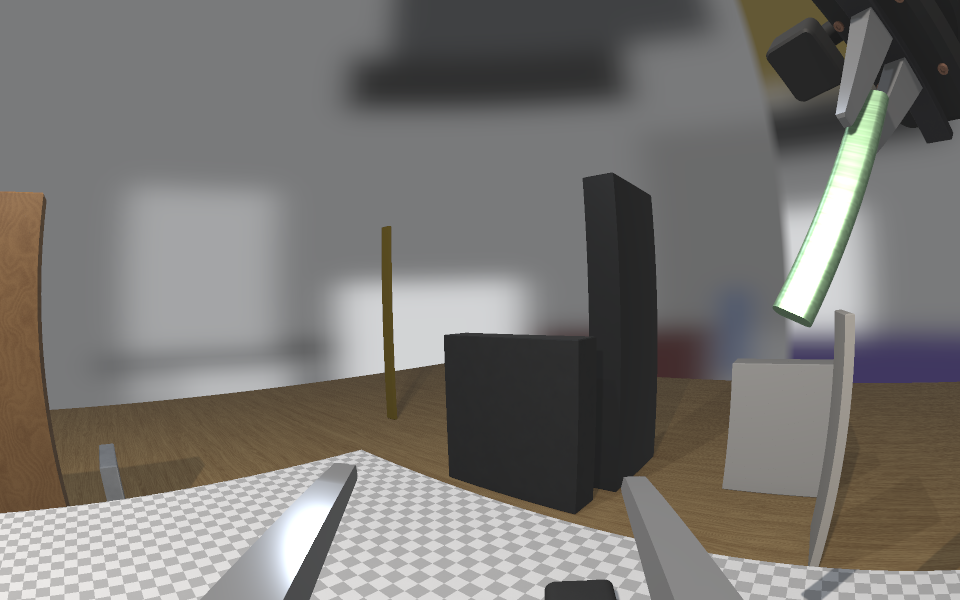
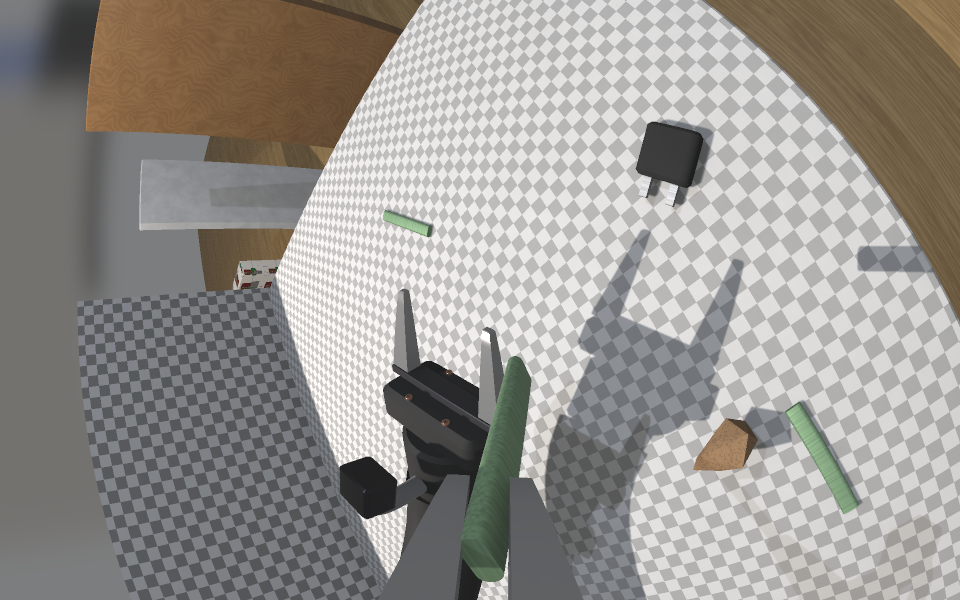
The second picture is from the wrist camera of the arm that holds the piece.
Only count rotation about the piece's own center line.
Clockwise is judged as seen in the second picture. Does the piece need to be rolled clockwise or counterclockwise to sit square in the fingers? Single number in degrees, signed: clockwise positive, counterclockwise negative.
28
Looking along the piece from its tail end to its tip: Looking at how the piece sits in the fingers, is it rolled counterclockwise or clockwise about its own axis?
Counterclockwise
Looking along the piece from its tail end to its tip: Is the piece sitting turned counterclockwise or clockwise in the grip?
Counterclockwise
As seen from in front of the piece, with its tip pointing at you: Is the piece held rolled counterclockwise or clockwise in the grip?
Clockwise
